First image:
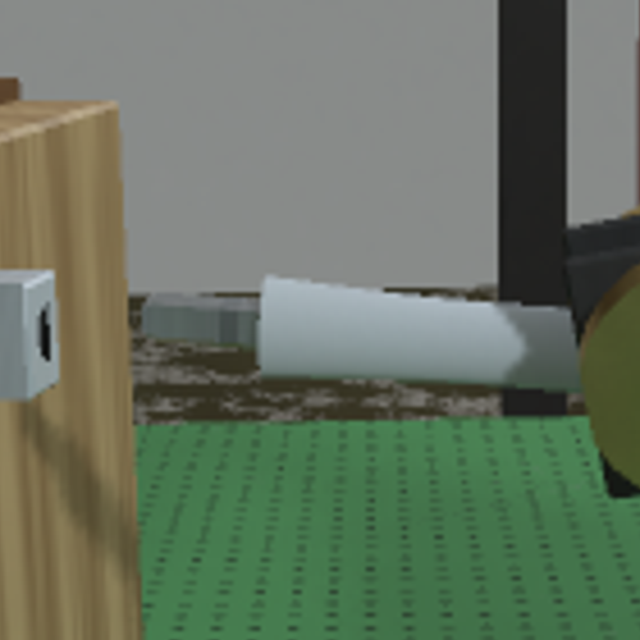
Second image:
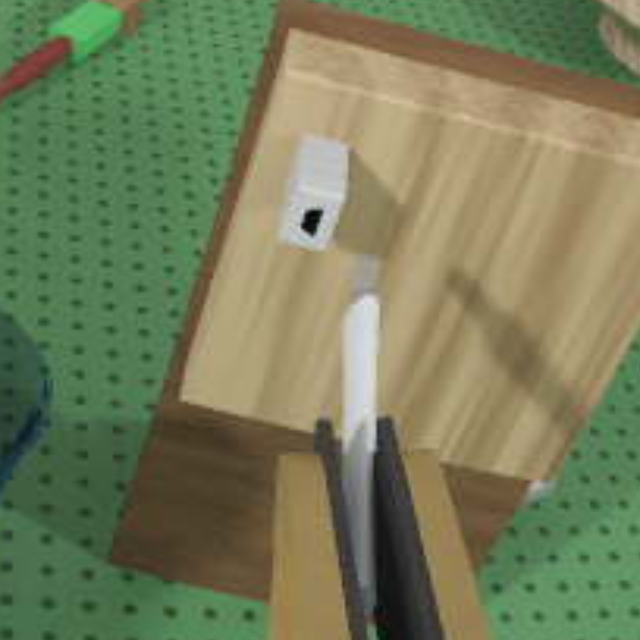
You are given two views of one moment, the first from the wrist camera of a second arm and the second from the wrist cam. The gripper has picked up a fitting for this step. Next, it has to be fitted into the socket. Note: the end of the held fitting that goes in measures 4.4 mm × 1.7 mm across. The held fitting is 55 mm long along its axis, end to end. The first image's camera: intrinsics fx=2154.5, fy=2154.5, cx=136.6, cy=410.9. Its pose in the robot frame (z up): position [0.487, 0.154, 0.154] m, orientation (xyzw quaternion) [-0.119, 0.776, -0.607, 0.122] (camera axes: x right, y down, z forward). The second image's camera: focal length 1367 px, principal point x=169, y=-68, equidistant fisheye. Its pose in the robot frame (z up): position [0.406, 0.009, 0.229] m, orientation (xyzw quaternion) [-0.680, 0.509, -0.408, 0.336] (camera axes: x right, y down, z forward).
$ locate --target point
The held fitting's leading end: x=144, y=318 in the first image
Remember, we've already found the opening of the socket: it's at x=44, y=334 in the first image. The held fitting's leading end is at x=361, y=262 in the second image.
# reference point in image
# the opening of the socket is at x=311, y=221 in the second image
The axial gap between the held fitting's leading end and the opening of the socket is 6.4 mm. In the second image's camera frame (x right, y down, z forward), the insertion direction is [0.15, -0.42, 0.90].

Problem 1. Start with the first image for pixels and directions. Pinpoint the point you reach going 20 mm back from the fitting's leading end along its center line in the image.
x=372, y=335

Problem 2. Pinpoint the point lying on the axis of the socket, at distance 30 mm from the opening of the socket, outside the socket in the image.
x=393, y=344

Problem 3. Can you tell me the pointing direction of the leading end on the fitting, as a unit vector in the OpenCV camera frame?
[-0.96, -0.08, 0.27]

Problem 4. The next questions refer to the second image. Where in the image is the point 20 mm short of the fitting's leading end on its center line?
x=360, y=372

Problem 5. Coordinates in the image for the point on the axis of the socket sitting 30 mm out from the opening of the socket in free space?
x=294, y=370

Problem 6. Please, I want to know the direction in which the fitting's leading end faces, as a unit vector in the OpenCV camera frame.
[0.12, -0.48, 0.87]

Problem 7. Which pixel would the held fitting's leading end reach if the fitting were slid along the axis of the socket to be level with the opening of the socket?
x=363, y=233

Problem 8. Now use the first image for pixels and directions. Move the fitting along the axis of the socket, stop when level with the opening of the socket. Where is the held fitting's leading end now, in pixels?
x=75, y=316

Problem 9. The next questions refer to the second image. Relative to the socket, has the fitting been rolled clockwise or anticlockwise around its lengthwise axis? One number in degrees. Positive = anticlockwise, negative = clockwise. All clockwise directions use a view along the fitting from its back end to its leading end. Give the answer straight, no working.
-1

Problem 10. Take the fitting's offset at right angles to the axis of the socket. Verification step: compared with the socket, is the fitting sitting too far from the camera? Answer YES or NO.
YES

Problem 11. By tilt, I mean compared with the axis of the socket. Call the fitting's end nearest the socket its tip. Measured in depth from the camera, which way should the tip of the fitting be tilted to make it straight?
Away from the camera

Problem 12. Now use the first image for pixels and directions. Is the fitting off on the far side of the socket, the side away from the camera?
Yes
